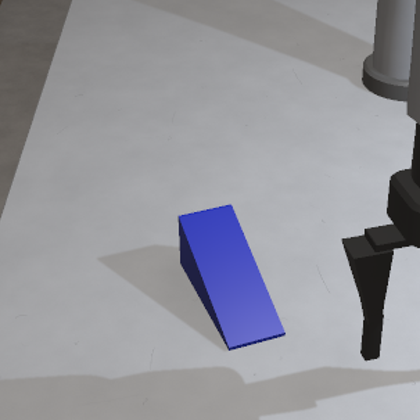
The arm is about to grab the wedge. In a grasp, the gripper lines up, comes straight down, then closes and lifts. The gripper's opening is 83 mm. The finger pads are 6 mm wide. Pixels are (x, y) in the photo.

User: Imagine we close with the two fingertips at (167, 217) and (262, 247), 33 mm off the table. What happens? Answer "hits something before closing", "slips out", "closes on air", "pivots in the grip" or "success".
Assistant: slips out
